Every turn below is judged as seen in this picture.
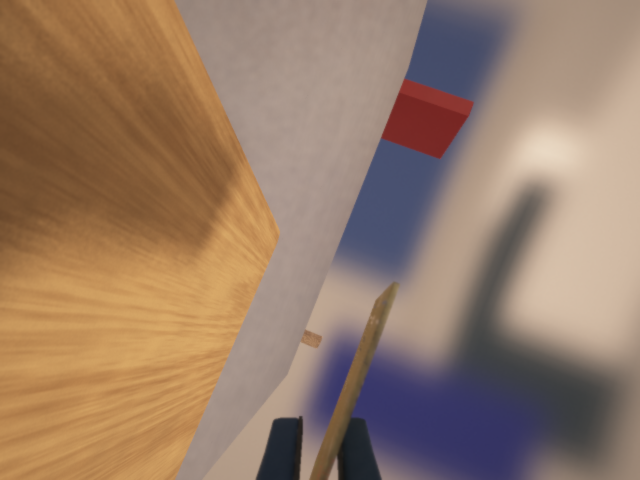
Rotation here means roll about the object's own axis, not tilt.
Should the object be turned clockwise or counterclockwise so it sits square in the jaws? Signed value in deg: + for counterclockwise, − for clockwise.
22

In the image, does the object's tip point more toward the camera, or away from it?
away

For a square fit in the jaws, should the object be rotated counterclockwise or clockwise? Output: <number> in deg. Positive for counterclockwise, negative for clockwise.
22
